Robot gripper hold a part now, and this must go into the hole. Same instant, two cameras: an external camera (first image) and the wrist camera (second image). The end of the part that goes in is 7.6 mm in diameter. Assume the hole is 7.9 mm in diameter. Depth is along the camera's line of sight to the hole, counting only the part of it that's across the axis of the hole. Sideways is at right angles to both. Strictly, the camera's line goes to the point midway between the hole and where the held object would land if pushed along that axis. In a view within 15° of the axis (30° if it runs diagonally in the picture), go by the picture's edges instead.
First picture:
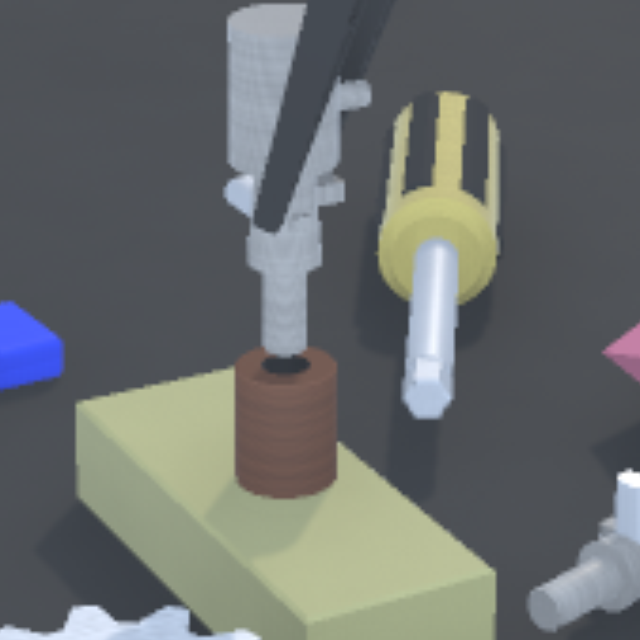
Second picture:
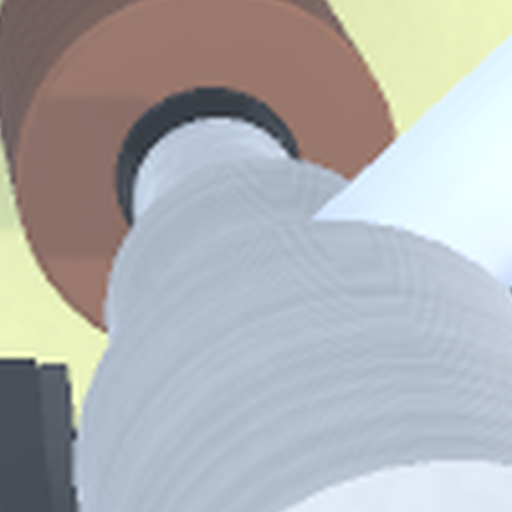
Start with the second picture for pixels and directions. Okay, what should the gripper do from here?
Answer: It's lined up and straight, so guide it straight in.

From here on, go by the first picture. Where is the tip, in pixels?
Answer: (285, 347)

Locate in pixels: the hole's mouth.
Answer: (285, 364)

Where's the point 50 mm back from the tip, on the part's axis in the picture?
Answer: (283, 73)

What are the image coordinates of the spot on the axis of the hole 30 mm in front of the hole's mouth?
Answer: (285, 203)

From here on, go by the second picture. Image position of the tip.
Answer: (216, 197)

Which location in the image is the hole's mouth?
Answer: (208, 177)

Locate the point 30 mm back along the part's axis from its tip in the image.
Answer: (309, 421)

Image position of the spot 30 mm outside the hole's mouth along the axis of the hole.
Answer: (299, 394)

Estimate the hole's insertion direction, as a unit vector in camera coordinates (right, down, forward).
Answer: [-0.01, -0.18, 0.98]

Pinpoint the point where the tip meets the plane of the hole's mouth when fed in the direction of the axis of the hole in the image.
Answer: (207, 177)

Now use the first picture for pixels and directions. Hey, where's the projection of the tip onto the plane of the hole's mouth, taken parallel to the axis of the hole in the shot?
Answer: (285, 364)
